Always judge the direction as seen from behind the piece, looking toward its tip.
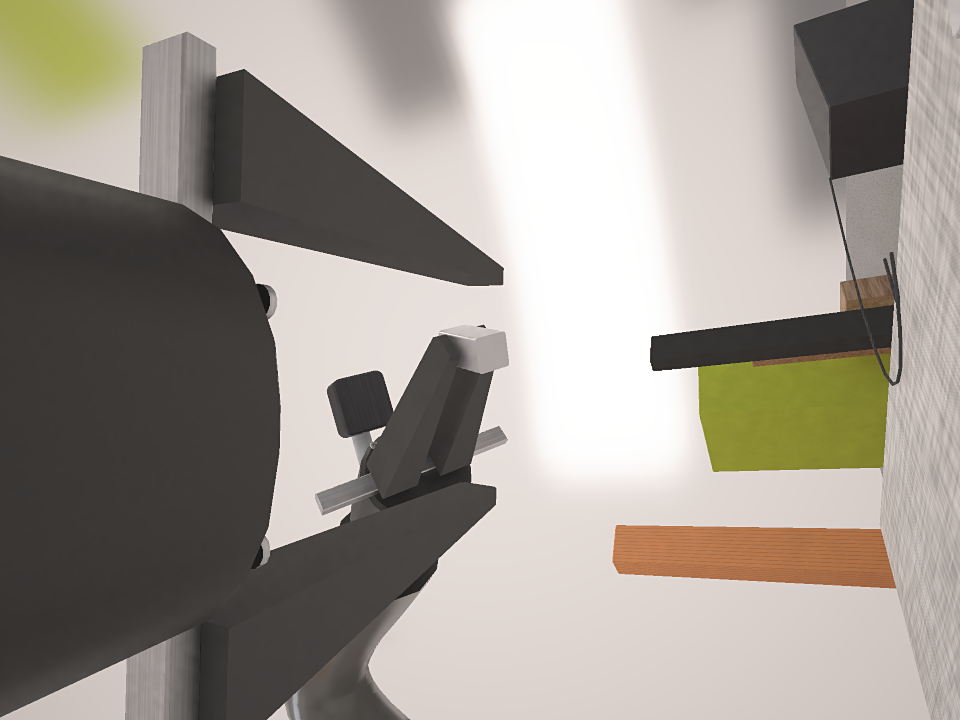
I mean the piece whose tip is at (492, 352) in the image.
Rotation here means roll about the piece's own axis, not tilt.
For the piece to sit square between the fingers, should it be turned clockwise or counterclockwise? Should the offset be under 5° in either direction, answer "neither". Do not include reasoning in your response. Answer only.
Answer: neither
